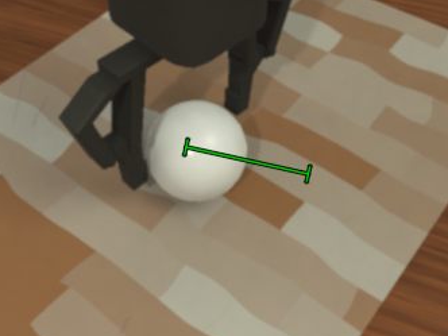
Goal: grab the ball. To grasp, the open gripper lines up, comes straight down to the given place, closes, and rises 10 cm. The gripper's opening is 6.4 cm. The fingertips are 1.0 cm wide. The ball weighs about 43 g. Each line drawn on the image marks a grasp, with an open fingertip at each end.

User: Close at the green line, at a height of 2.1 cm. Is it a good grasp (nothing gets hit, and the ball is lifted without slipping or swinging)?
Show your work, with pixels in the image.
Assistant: Open fingertips: [186, 147] and [308, 173]
Way in: a finger hits the ball at [182, 114].
Answer: No
